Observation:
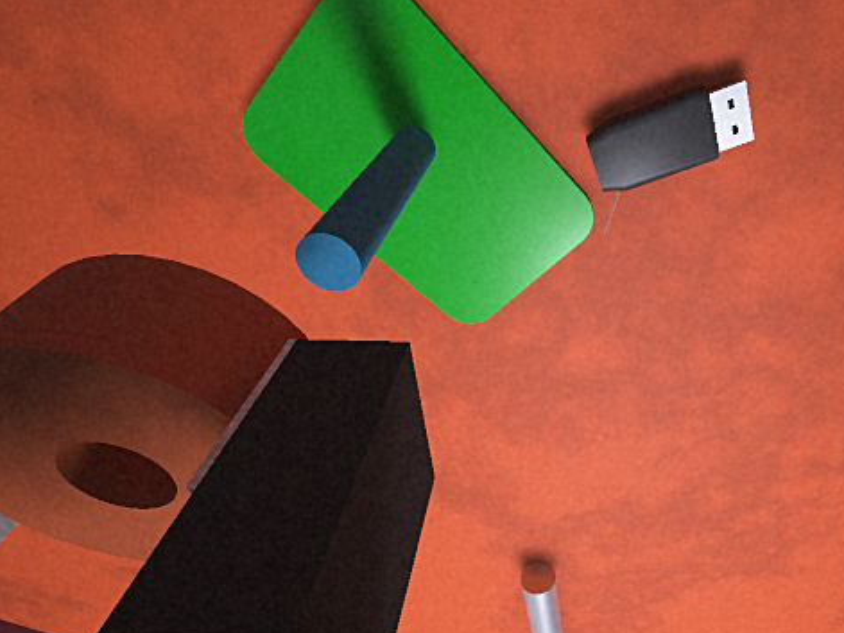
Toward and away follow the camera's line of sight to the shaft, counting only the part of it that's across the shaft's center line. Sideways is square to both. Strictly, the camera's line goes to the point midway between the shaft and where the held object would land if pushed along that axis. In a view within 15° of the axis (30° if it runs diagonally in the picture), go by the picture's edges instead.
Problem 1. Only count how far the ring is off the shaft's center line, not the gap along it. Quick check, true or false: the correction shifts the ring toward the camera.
True

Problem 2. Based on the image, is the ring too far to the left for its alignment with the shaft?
Yes

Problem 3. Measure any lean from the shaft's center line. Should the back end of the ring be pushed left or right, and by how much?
Left, 3°

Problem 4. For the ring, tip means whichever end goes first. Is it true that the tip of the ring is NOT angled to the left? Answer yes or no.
no
